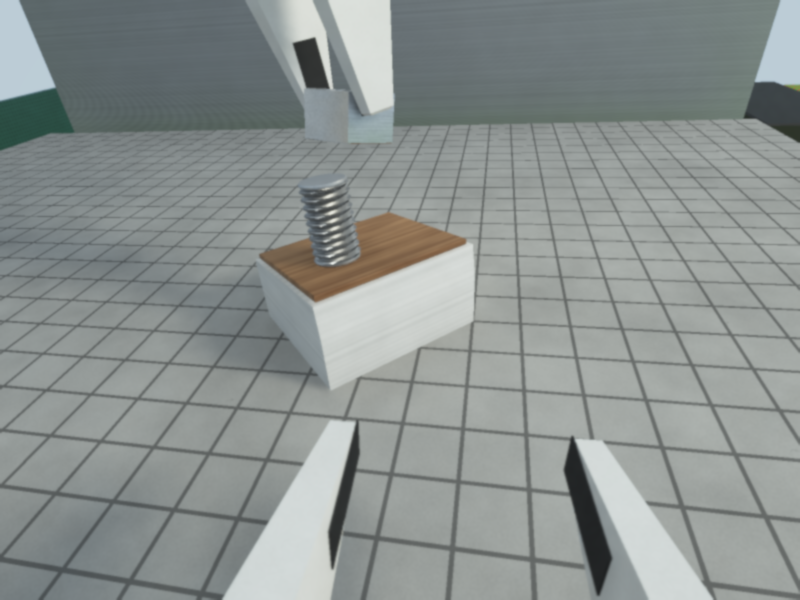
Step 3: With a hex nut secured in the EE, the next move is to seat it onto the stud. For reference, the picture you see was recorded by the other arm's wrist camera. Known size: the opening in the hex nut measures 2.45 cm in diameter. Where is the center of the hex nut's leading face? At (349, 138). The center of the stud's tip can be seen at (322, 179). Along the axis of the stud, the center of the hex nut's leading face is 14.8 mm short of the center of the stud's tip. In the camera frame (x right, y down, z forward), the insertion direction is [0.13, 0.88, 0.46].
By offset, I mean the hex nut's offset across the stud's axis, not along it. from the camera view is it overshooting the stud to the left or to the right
to the right

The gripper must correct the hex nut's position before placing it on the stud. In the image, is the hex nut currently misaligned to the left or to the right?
To the right

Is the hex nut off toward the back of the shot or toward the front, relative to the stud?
Toward the back

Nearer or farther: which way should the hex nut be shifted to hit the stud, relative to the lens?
Nearer

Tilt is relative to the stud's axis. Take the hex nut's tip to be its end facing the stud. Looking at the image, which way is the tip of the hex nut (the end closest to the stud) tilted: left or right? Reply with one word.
left

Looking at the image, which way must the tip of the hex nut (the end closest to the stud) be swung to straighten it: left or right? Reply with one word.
right

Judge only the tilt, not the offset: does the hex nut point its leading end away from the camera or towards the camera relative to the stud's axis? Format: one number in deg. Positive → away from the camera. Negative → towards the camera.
-2

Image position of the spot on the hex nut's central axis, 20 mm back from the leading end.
(350, 91)

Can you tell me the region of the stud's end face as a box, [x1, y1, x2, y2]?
[298, 173, 345, 186]

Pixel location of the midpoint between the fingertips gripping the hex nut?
(348, 113)

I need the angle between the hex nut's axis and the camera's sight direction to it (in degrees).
84 deg

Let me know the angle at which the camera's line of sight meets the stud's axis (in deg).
78 deg

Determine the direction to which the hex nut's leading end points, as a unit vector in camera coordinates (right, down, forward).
[-0.05, 0.91, 0.41]

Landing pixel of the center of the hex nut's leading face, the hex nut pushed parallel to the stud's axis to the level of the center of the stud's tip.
(355, 170)

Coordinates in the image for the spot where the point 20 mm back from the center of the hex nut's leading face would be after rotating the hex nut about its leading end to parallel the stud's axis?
(342, 92)
